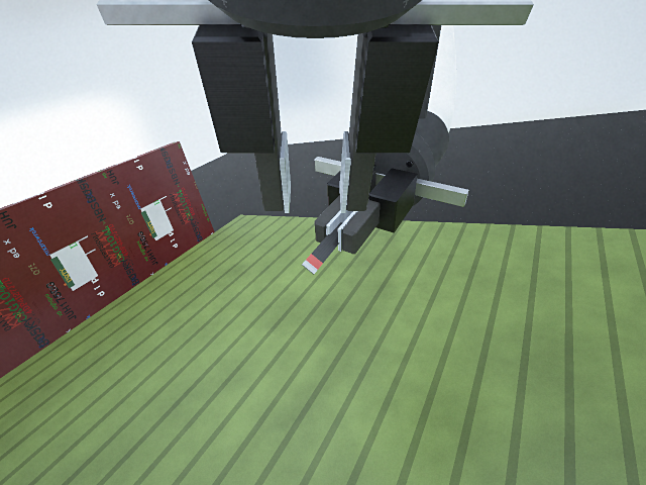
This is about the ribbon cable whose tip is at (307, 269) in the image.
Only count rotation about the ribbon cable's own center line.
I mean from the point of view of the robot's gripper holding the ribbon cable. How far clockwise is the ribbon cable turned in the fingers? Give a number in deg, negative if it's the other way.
-29

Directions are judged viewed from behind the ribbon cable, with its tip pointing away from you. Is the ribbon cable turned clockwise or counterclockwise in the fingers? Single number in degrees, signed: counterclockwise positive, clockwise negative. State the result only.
29

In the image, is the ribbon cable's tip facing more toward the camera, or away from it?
Toward

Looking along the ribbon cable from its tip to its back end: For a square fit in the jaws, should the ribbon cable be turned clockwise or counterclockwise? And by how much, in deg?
29 deg counterclockwise
